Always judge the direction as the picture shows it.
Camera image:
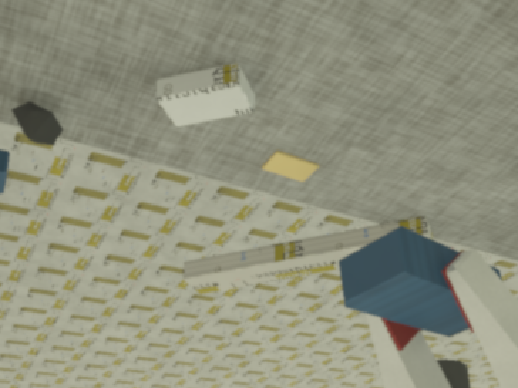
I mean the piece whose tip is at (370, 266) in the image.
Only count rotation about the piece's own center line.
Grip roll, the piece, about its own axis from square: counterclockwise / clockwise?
counterclockwise
